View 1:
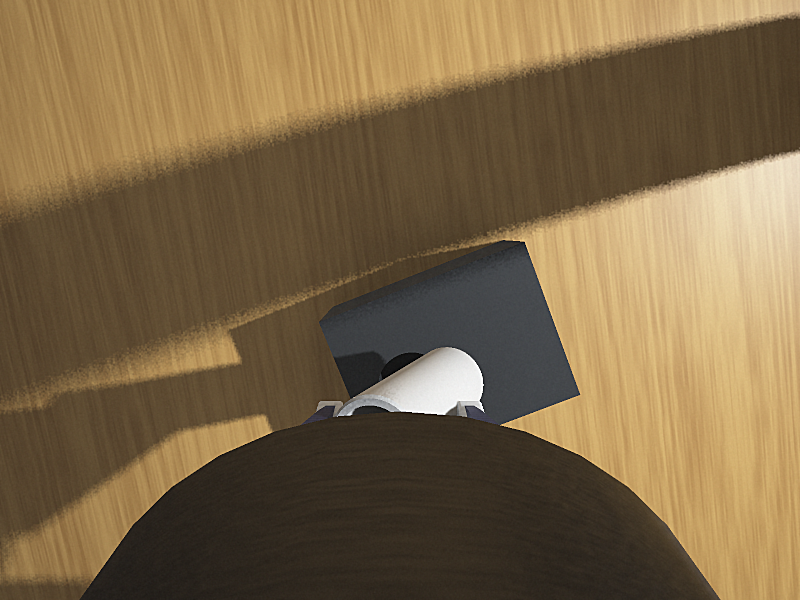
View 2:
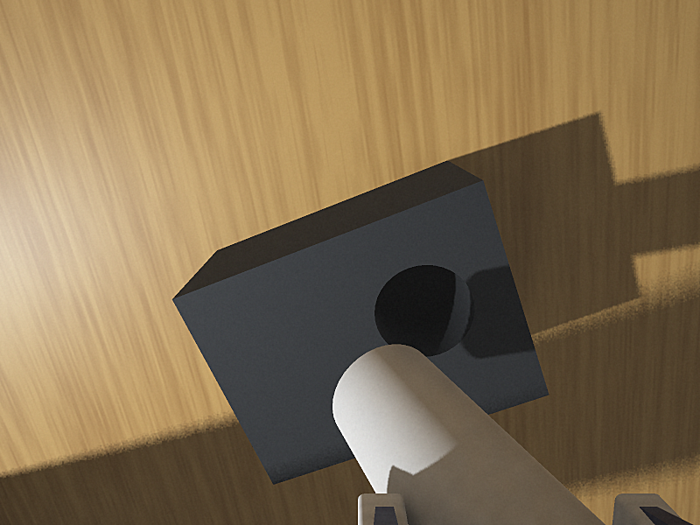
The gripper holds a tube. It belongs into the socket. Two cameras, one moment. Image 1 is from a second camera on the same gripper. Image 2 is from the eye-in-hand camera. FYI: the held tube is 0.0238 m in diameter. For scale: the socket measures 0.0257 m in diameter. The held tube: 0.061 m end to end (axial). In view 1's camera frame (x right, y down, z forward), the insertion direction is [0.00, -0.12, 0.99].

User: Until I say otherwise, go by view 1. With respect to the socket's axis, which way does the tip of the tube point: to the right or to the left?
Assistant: right

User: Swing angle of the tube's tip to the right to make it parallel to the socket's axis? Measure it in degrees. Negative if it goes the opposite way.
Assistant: -21

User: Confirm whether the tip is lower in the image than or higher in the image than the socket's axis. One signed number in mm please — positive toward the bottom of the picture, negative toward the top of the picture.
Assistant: -8.1

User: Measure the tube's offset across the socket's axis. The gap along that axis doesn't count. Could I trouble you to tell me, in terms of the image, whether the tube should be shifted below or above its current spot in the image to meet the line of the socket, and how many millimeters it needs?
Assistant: Below, 8.1 mm

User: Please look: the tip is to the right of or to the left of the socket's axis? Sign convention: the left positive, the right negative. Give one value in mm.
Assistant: -11.7

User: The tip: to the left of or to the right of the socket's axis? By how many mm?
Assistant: right, 11.7 mm
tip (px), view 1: (448, 382)
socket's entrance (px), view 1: (411, 385)
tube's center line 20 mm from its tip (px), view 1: (429, 397)
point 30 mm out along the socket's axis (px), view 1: (413, 410)
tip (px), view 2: (385, 394)
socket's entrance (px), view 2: (424, 312)
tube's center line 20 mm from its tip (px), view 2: (433, 455)
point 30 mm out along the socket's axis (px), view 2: (446, 374)
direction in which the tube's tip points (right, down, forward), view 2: [-0.36, -0.30, 0.88]
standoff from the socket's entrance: 24.8 mm
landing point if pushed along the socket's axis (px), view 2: (378, 341)
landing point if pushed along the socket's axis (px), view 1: (442, 364)

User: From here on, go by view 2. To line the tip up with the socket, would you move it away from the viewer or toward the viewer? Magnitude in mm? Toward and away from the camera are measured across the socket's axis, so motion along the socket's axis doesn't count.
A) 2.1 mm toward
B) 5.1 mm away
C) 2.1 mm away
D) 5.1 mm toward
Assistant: D
